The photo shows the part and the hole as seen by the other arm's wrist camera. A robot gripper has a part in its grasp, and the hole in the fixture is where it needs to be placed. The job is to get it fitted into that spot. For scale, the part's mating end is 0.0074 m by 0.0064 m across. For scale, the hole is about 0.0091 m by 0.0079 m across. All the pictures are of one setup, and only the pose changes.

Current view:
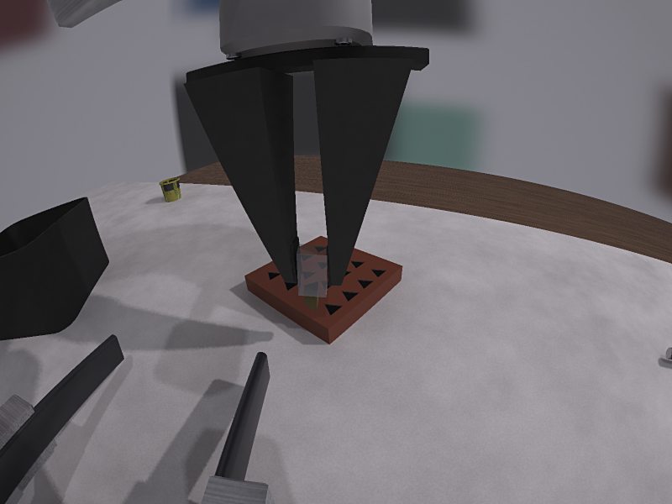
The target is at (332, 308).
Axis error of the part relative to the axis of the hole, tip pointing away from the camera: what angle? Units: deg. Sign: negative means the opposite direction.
+4

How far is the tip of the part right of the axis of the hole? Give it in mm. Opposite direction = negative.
-9.6
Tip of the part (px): (313, 307)

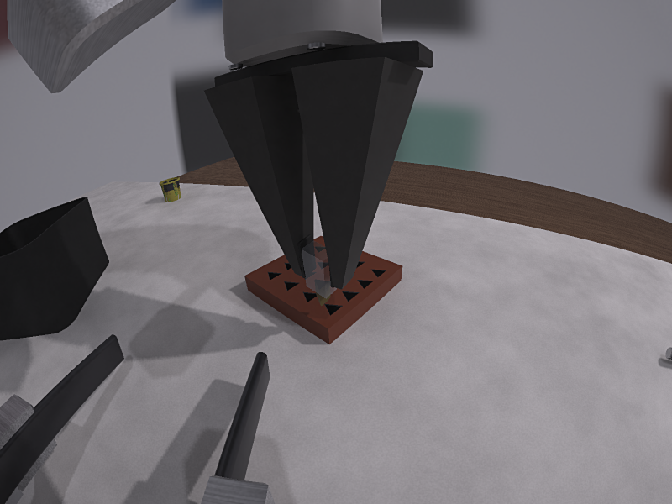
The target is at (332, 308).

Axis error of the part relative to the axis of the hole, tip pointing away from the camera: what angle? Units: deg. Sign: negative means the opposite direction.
+10

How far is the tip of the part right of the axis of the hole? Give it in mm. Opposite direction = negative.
-4.8
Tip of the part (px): (322, 302)

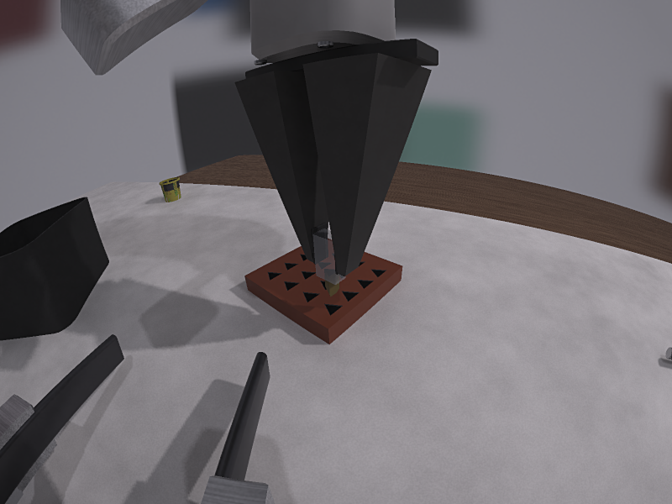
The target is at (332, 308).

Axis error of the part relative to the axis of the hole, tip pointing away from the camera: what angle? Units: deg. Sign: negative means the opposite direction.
0

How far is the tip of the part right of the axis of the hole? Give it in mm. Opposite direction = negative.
0.0
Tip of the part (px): (331, 293)

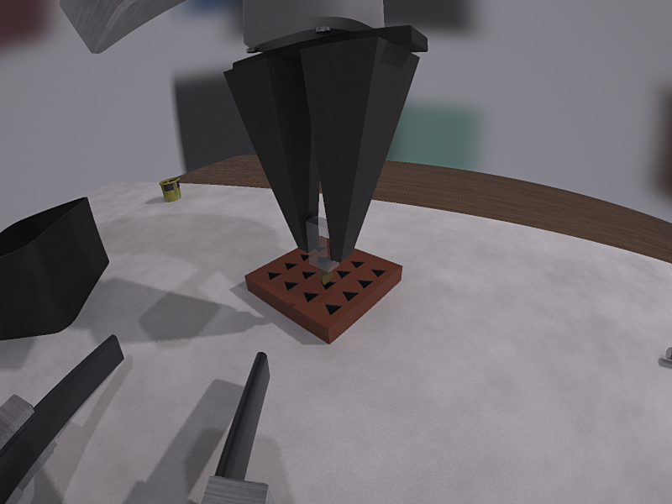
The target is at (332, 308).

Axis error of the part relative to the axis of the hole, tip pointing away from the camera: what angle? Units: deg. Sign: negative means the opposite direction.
+1

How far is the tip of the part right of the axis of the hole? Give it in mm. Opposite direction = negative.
-3.1
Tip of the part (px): (325, 282)

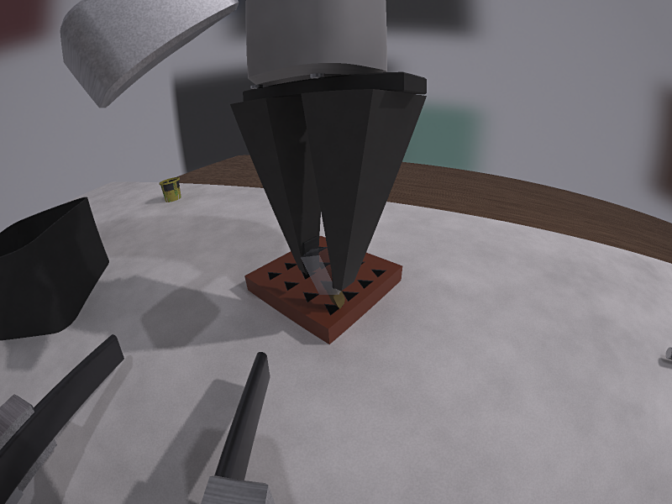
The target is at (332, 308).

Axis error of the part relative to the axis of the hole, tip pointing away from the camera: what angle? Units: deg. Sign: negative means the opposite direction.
-8

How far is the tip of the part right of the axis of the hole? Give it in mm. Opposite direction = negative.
+4.1
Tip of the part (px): (340, 306)

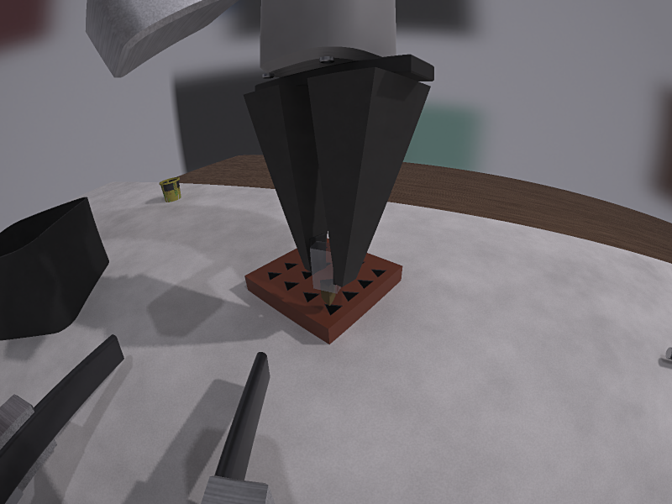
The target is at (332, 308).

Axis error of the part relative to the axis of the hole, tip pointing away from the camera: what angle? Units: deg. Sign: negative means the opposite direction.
0

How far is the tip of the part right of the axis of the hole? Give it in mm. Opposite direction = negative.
-1.6
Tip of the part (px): (329, 302)

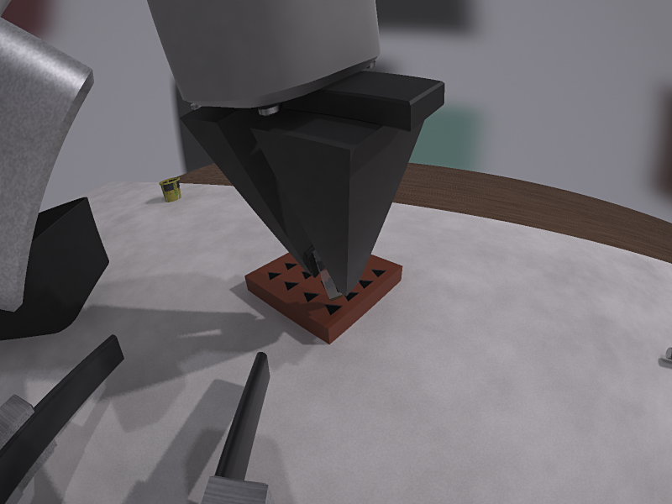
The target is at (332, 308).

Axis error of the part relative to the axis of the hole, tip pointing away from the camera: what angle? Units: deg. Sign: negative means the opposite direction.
+20

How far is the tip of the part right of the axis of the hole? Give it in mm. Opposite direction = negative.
+2.0
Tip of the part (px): (335, 297)

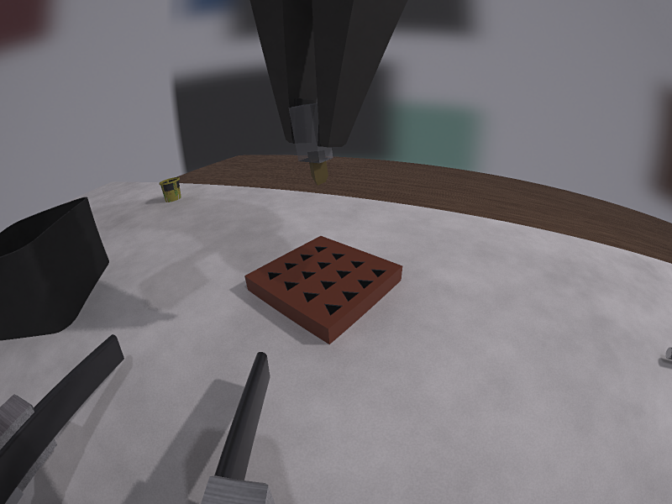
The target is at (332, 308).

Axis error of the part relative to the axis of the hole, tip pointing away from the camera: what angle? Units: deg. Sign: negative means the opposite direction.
+3

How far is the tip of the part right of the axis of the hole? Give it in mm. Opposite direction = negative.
-2.9
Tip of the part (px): (319, 183)
